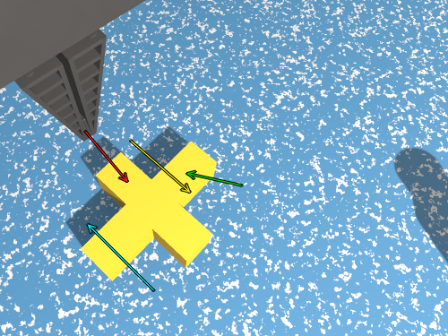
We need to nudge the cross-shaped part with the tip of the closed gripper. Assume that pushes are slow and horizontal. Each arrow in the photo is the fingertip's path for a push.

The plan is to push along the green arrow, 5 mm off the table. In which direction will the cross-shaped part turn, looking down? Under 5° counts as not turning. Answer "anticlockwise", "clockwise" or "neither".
anticlockwise
